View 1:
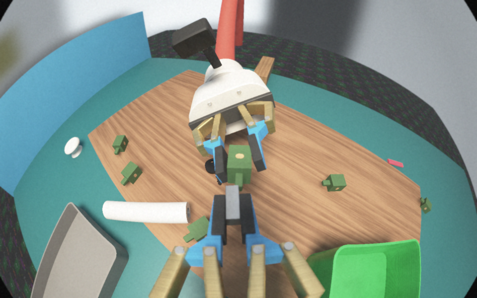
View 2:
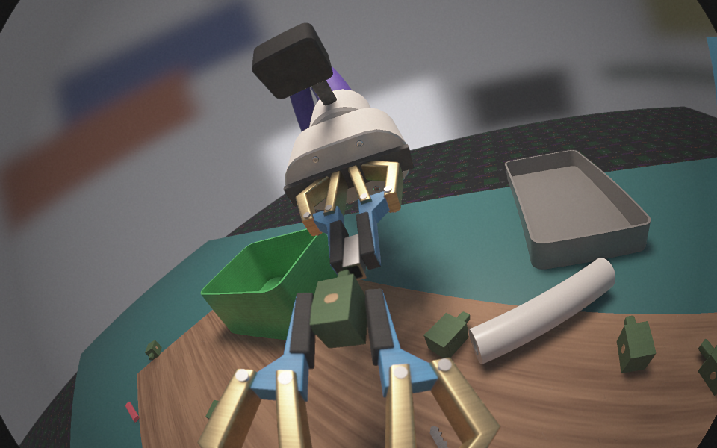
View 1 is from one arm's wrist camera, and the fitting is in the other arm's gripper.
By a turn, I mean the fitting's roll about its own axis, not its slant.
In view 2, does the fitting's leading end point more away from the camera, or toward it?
Away
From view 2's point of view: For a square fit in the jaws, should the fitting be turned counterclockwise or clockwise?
Clockwise
